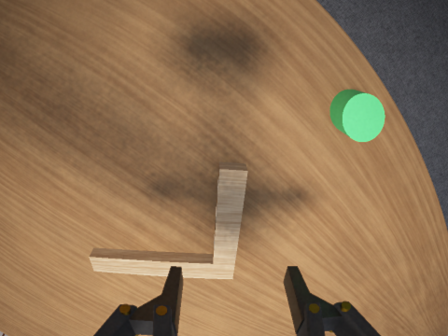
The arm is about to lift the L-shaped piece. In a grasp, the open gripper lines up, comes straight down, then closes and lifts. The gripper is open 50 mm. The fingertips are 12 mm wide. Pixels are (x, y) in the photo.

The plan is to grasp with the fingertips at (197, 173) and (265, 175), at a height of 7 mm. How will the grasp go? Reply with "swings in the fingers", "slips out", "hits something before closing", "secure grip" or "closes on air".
secure grip
